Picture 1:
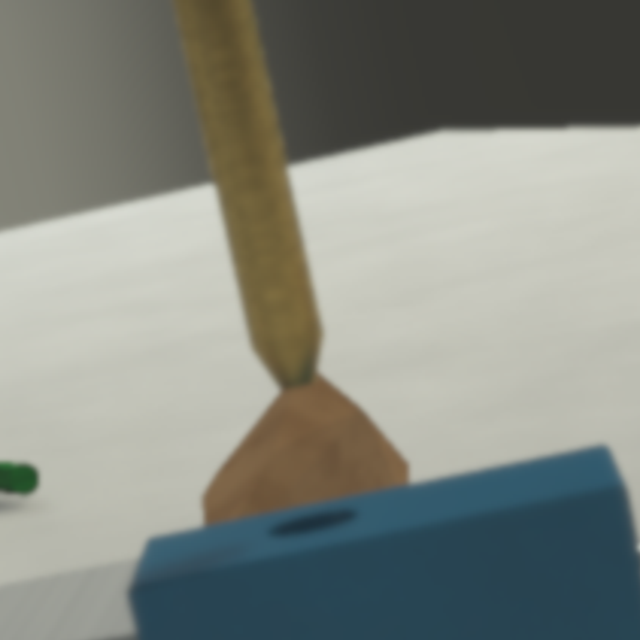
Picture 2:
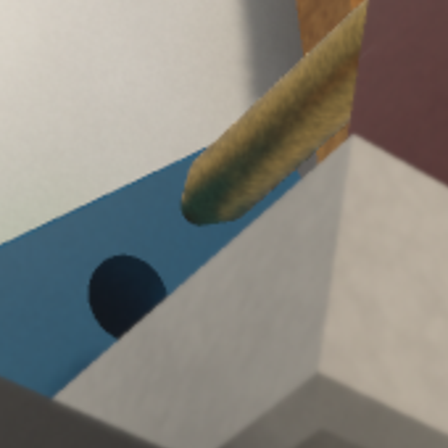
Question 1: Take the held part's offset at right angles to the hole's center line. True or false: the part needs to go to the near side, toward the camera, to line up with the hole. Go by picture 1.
True
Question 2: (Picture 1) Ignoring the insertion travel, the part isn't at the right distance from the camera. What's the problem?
It's too far from the camera.
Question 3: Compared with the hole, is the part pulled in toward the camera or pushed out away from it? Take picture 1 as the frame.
Pushed out
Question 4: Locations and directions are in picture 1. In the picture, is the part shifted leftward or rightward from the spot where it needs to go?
It's shifted rightward.
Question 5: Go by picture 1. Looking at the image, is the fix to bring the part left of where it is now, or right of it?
The fix is to bring it left.
